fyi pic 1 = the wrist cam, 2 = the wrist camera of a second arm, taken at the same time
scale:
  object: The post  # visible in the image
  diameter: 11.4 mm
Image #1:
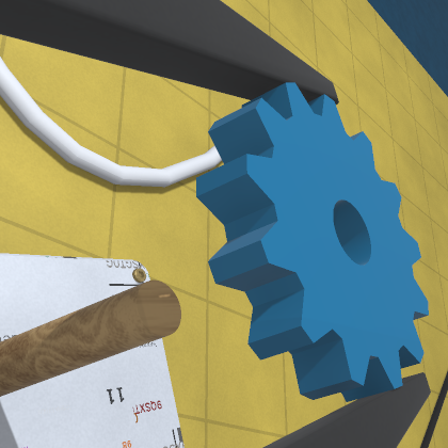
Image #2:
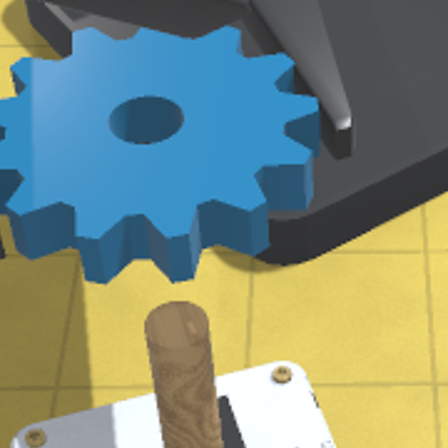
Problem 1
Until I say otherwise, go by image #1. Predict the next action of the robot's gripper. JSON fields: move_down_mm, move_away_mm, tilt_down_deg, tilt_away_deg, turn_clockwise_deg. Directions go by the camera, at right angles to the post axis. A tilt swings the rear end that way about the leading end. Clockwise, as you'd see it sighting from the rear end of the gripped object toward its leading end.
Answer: {"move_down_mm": 0.1, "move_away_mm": 1.1, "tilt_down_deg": 0, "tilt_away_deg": 0, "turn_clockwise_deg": 0}
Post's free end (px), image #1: (159, 307)
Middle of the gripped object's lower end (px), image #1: (307, 249)
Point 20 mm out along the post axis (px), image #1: (238, 277)
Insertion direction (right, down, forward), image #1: [-0.86, 0.32, 0.39]
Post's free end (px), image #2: (176, 323)
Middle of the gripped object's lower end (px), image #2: (152, 165)
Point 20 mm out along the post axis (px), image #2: (165, 243)
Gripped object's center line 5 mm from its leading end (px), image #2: (149, 141)
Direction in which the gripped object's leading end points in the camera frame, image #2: [-0.01, 0.69, 0.73]
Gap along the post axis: 36 mm
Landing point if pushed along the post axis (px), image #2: (174, 319)
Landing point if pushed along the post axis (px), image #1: (155, 308)
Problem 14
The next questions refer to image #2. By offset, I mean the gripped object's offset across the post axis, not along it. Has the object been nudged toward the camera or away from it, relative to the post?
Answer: Away from it
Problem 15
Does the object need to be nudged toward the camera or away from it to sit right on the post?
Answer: Toward it
